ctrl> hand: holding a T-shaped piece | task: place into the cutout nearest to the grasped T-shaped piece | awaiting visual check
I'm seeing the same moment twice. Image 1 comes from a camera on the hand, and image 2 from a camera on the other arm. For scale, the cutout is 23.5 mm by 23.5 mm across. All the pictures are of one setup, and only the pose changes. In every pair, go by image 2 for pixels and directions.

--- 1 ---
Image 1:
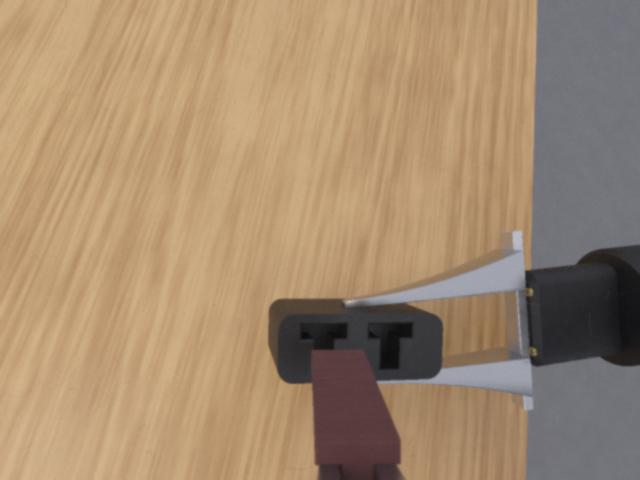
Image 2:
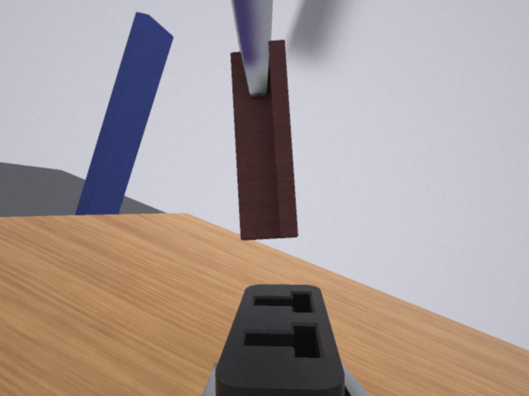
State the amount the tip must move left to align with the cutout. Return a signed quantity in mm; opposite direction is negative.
-5
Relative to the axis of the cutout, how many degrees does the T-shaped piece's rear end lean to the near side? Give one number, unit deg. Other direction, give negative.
-10

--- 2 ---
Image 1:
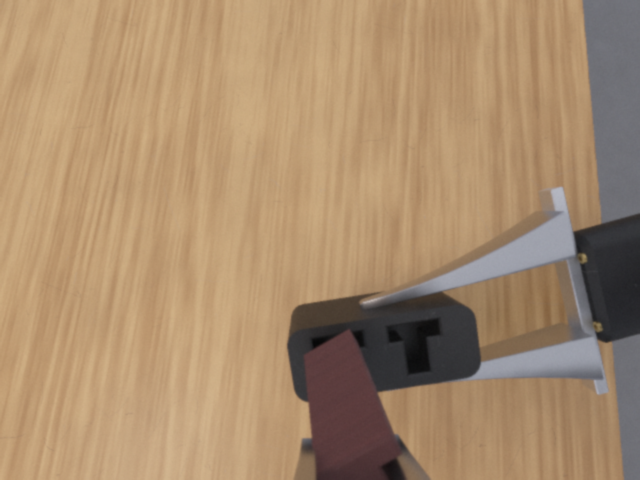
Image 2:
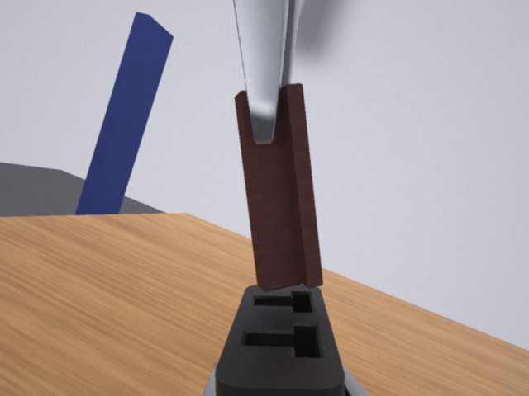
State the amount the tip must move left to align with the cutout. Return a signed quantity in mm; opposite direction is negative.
2
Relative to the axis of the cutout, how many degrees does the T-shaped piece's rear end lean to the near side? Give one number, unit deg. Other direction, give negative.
2

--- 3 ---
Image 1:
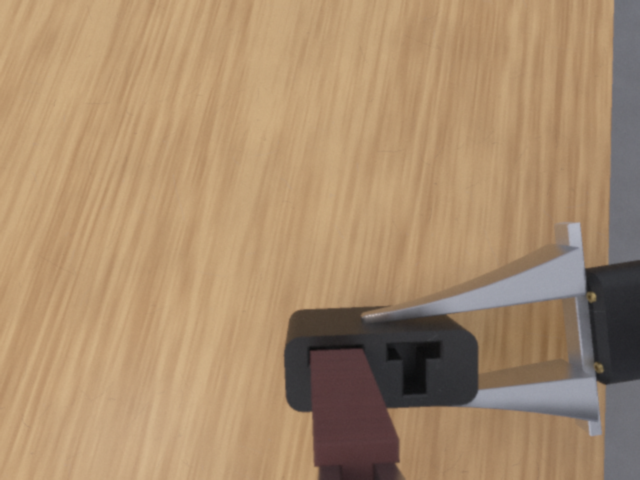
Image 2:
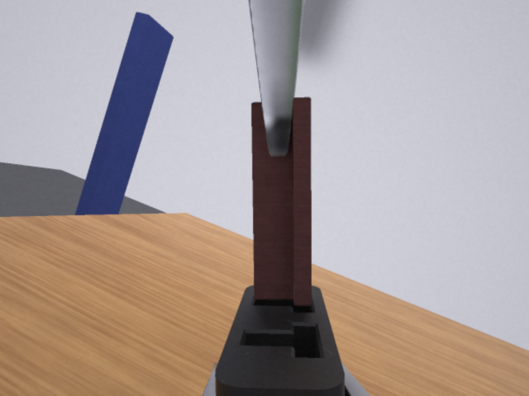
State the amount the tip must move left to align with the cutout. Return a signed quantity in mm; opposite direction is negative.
0
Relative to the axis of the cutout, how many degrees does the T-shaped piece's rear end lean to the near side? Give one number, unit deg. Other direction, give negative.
0

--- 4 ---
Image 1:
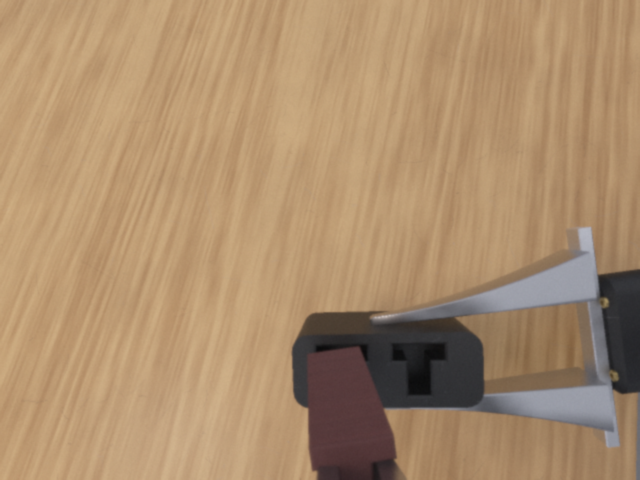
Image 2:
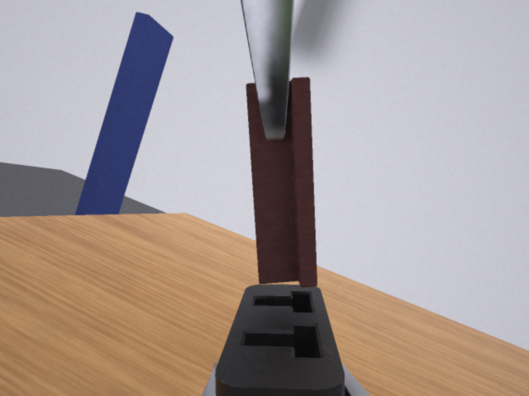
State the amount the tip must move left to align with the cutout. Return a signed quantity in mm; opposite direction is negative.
1
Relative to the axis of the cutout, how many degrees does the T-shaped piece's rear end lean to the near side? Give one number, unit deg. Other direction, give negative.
6

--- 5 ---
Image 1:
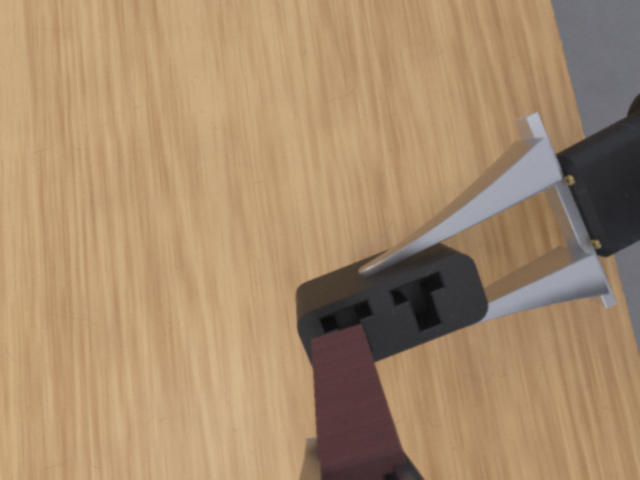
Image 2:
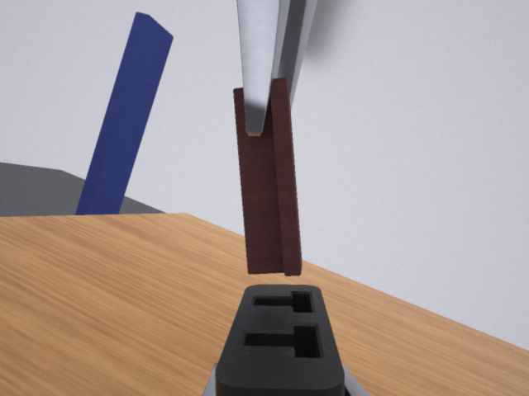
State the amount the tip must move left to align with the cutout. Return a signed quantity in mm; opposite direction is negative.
-3
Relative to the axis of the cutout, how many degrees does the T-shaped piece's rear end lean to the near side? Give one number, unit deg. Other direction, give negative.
-3

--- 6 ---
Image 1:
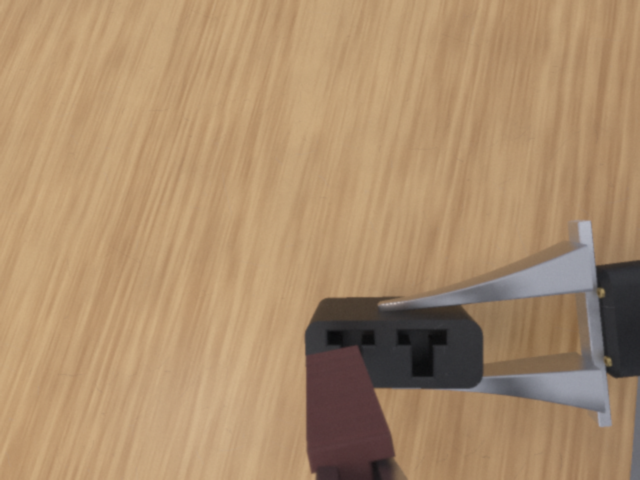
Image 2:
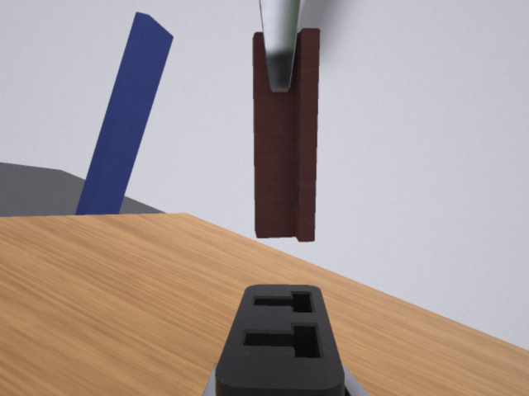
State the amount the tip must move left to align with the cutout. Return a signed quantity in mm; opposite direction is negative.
0
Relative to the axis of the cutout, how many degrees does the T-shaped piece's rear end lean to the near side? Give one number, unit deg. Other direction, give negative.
8
